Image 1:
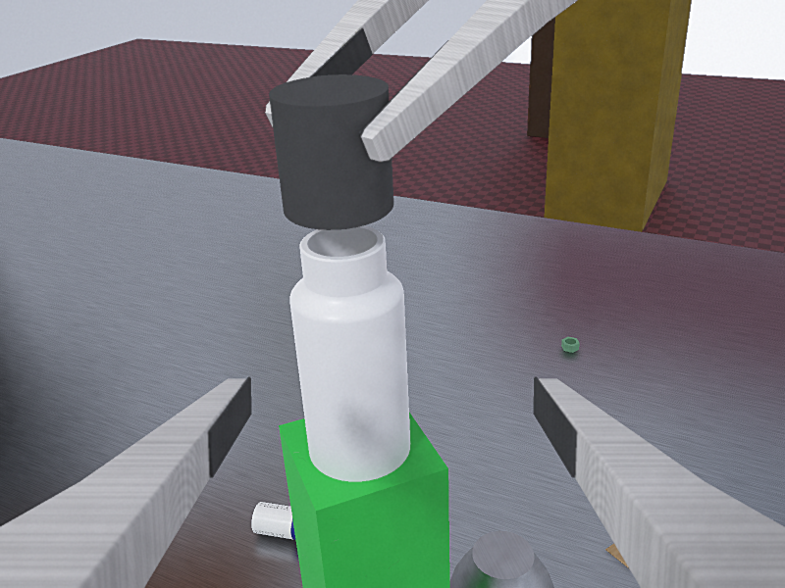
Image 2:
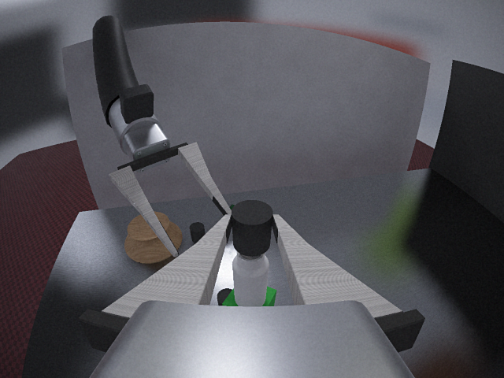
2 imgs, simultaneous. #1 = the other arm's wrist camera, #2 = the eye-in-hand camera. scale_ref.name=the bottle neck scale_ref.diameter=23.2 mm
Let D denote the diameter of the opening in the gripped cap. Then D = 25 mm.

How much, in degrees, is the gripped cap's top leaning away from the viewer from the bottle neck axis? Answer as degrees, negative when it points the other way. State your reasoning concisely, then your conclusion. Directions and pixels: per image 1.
Lower end at [338, 207]
30 mm back along its center line: [329, 94]
If it were straight, that would be at [329, 94]
The difference has a component of 0.0 px toward the viewer
At about 1.06 px/mm, that's 0.0 / 1.06 = 0.0 mm
Its top leans asin(0.0 / 30) = 0° that way
Answer: 0

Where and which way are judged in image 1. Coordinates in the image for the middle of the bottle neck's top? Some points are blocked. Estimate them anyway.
[342, 241]

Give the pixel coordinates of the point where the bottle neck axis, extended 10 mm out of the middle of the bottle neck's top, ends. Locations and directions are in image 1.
[339, 206]

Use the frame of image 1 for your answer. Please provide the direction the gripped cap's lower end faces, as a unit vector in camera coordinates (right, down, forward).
[0.04, 0.87, 0.49]

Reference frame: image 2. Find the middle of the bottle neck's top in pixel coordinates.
[250, 251]

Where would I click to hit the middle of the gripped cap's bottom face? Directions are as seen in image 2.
[251, 243]

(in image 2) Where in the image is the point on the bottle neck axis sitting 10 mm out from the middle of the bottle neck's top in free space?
[250, 242]

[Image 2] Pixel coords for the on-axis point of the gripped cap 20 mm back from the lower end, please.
[251, 223]

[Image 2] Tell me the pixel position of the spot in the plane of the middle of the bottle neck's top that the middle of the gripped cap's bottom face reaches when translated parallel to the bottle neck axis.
[251, 251]

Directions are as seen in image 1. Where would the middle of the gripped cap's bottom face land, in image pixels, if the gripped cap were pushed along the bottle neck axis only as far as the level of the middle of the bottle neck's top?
[341, 240]
